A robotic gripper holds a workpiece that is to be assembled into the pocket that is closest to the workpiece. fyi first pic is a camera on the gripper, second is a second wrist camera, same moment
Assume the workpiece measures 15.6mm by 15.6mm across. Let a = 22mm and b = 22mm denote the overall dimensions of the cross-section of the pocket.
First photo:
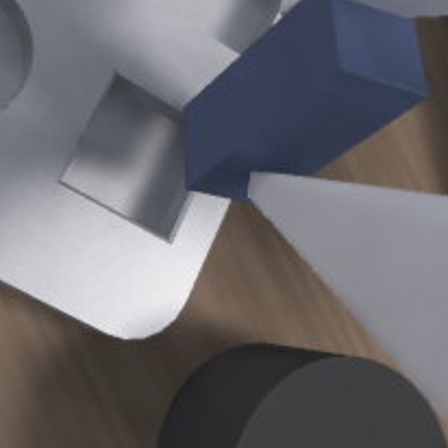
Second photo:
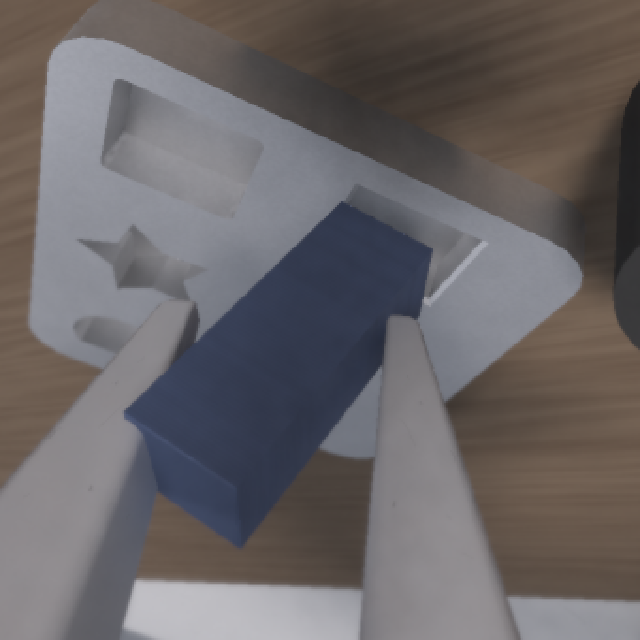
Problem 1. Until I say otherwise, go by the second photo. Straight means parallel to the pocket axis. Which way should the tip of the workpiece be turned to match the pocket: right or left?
Left
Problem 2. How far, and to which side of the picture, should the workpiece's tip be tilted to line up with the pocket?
19.7° to the left
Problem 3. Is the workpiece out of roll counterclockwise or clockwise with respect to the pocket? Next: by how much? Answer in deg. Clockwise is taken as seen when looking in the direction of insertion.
Counterclockwise, 18.7°
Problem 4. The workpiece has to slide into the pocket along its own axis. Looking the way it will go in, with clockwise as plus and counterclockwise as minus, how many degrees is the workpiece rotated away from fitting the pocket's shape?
-18.7°
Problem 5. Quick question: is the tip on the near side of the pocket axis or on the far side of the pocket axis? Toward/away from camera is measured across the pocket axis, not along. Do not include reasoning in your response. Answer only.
Near side
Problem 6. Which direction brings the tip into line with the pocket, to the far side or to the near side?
Far side
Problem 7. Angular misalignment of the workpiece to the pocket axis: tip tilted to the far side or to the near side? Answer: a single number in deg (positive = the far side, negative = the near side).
4.3
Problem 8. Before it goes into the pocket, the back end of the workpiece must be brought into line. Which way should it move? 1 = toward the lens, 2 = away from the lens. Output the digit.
2
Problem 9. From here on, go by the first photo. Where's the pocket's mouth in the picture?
(144, 155)
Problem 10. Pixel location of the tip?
(222, 157)
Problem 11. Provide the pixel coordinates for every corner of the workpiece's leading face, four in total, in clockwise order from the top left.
(182, 108), (257, 128), (263, 207), (184, 190)
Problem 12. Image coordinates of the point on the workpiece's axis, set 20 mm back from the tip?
(289, 105)
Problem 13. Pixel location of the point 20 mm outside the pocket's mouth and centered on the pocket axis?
(186, 140)
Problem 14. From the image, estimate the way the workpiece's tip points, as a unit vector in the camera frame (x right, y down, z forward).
[-0.52, 0.46, 0.72]
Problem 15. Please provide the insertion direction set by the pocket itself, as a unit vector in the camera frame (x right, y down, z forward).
[-0.40, 0.18, 0.90]
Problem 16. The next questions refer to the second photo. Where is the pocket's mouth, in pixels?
(395, 249)
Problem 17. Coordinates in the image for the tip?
(382, 259)
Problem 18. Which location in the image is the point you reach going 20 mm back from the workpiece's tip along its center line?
(300, 351)
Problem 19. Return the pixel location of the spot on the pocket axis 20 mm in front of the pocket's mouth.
(365, 353)
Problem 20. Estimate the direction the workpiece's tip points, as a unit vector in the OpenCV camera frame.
[0.47, -0.54, 0.70]
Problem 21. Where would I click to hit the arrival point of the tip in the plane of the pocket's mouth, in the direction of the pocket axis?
(397, 209)
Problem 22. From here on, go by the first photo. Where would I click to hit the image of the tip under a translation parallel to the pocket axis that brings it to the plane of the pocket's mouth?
(199, 164)
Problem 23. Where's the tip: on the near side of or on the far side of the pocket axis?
Far side
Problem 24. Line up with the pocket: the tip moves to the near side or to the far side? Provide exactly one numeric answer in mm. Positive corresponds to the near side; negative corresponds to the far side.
9.9
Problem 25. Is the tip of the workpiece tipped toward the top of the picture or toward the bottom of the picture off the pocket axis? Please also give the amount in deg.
Down, 14.2°
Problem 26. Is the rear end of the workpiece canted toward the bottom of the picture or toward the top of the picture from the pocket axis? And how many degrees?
Up, 14.2°
